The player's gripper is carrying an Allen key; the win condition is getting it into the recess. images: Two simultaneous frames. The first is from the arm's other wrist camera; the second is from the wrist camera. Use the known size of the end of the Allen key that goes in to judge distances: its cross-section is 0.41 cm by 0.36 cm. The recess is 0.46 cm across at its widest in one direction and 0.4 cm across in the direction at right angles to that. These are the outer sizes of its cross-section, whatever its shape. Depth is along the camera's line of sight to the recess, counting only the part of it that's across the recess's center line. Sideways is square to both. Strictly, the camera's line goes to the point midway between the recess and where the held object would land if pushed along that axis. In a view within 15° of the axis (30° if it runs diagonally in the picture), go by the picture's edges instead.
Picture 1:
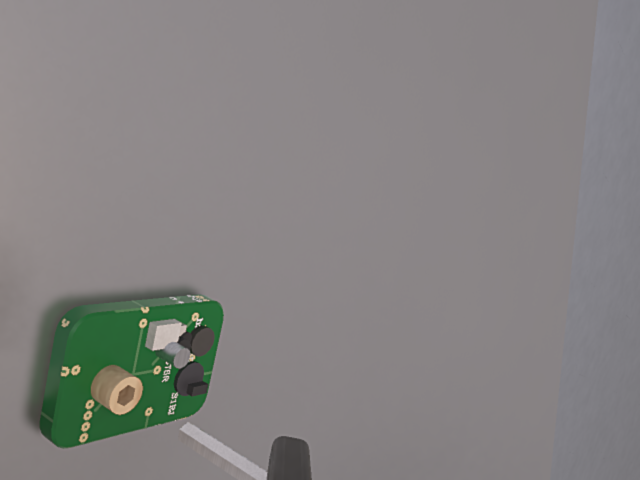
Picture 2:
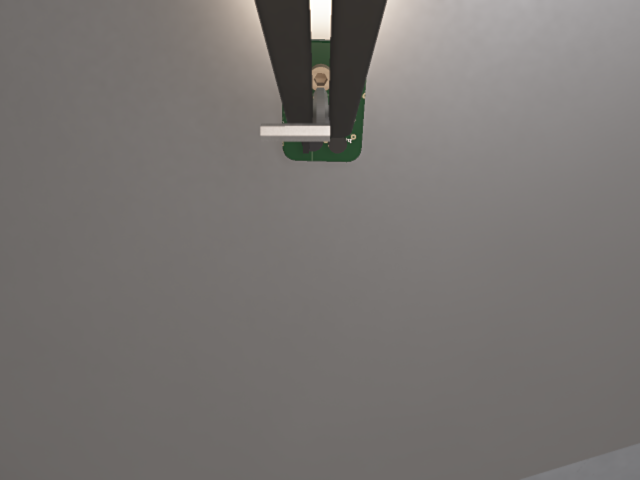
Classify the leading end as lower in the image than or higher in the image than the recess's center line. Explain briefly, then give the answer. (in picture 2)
Leading end at x=320, y=93, recess at x=320, y=79
Gap along the axis ≈ 16.2 mm
Pushed straight in, it lands at x=320, y=82
Its miss has a component of 2.6 px down in the image
Scale that way ≈ 3.2 px/mm
Offset = 2.6 / 3.2 = 0.8 mm
Final answer: lower
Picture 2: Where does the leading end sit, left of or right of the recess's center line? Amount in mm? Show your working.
Leading end at x=320, y=93, recess at x=320, y=79
Gap along the axis ≈ 16.2 mm
Pushed straight in, it lands at x=320, y=82
Its miss has a component of 0.4 px left
Scale that way ≈ 3.12 px/mm
Offset = 0.4 / 3.12 = 0.1 mm
Final answer: 0.1 mm left
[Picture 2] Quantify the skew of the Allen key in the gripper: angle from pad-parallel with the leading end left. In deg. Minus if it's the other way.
0
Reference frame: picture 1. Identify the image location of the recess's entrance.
x=126, y=395
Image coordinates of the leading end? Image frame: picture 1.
x=185, y=431
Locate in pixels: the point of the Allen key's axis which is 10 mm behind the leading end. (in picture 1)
x=223, y=456
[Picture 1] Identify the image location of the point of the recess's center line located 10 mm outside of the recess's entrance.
x=159, y=417
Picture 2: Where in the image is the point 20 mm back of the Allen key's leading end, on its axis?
x=320, y=111
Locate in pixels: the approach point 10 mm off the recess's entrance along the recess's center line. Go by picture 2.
x=320, y=86
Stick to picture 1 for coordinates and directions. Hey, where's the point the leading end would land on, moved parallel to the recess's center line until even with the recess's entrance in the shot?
x=129, y=395
